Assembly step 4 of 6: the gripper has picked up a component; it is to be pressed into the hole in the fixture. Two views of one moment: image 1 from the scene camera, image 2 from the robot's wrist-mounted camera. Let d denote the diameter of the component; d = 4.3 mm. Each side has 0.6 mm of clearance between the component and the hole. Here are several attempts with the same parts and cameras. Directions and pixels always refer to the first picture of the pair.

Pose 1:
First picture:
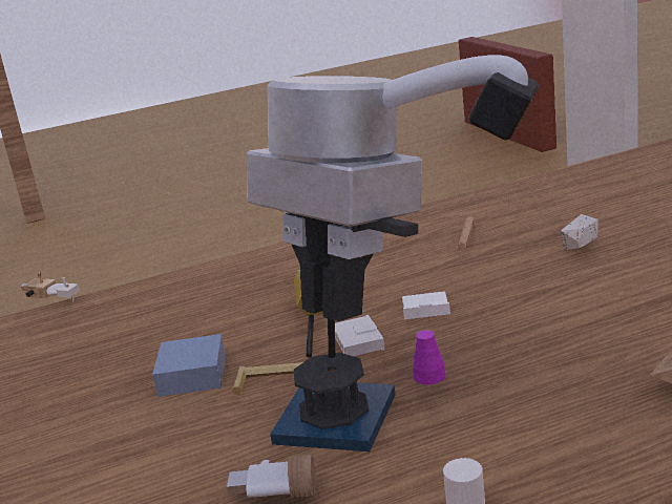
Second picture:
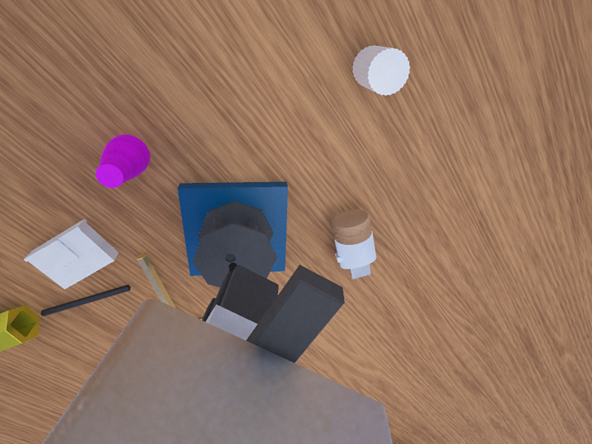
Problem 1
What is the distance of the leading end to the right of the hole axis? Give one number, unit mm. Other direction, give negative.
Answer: 1

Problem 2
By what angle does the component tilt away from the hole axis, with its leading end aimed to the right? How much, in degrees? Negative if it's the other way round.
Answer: -6

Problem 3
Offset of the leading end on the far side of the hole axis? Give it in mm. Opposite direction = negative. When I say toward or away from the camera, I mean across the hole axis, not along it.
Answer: -2

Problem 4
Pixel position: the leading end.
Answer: (331, 356)

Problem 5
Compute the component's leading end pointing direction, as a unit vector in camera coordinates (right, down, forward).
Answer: [0.02, 0.87, 0.49]

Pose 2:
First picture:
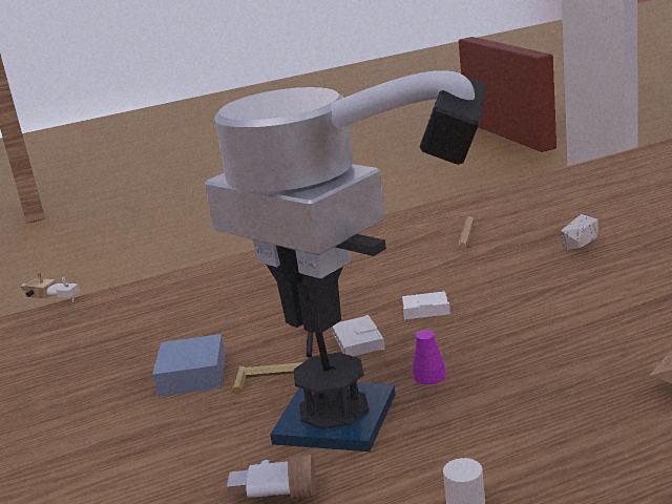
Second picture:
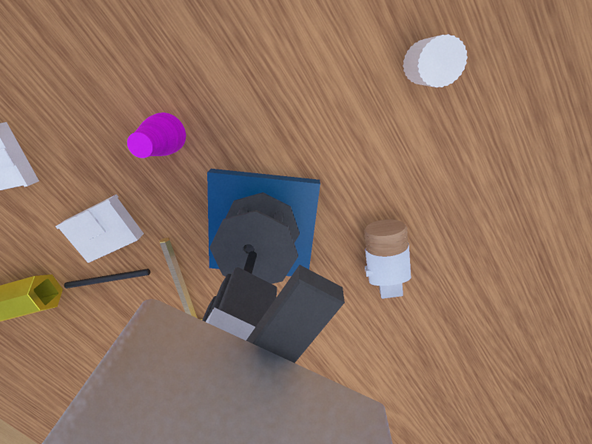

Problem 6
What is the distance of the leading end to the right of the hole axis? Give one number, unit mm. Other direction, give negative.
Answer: -3

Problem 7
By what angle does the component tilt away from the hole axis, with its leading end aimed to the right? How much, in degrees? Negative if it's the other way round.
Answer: 3

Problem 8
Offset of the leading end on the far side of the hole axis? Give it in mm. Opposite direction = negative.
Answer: -1

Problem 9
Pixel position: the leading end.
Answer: (326, 369)

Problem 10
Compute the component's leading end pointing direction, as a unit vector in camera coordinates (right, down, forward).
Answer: [0.19, 0.92, 0.35]

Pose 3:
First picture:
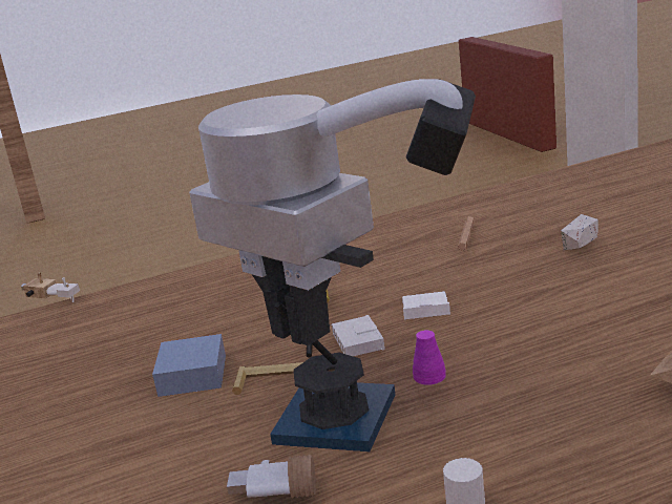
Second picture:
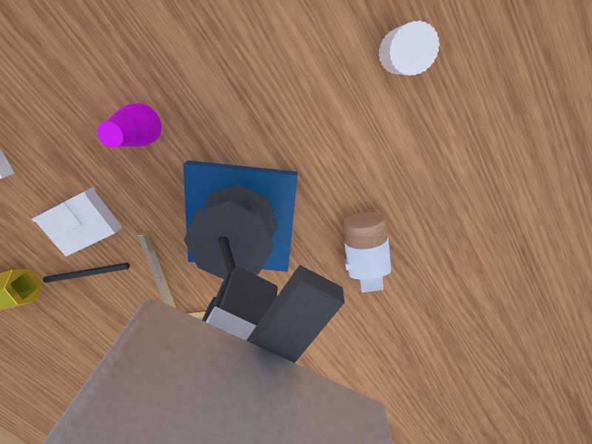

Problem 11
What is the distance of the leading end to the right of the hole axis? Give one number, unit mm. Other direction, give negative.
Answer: 3

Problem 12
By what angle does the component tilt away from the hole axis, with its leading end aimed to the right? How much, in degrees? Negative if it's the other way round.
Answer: 27

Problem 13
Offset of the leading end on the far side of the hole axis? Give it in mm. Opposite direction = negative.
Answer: -3

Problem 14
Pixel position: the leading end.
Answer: (335, 362)

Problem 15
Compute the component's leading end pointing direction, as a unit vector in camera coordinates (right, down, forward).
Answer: [0.54, 0.61, 0.58]

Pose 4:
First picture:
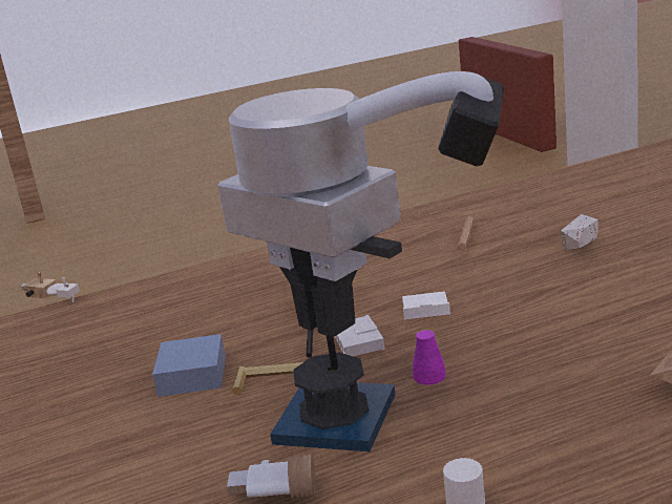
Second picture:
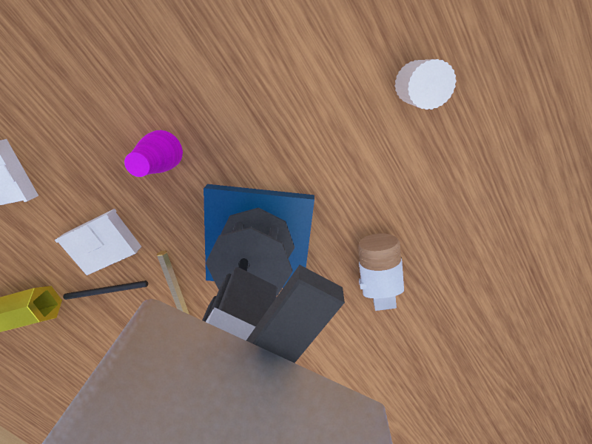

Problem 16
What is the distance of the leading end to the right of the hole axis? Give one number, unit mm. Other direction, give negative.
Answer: 2

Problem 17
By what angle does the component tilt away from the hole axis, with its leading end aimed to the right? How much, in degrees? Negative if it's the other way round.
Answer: 1

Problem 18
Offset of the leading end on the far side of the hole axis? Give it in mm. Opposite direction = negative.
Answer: -1

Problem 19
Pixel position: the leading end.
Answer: (335, 368)

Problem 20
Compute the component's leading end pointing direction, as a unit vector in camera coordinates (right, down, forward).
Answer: [0.13, 0.87, 0.48]

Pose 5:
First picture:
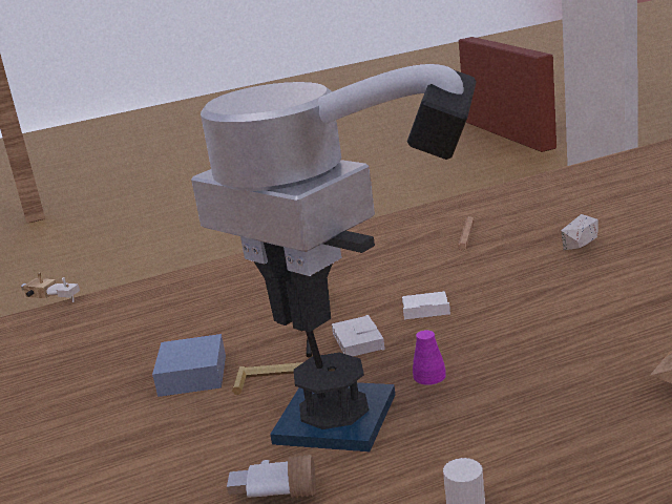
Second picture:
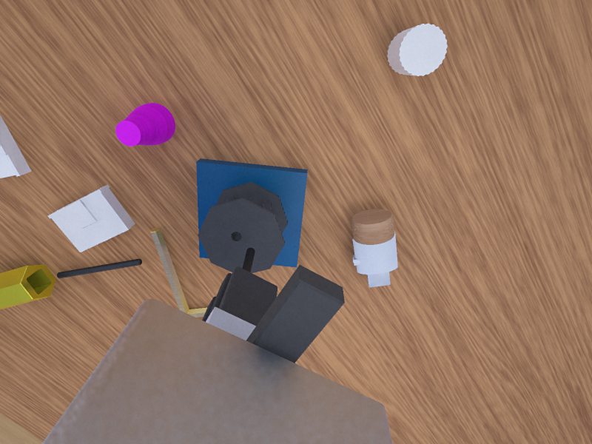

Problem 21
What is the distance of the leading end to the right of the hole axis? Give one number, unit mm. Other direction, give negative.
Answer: -7

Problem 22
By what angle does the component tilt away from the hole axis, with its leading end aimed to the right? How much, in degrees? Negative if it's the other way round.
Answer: 7

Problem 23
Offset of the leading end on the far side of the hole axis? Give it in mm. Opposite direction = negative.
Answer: -7

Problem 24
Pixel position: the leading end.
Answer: (320, 367)

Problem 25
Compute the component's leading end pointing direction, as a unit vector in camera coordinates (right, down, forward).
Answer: [0.25, 0.90, 0.37]
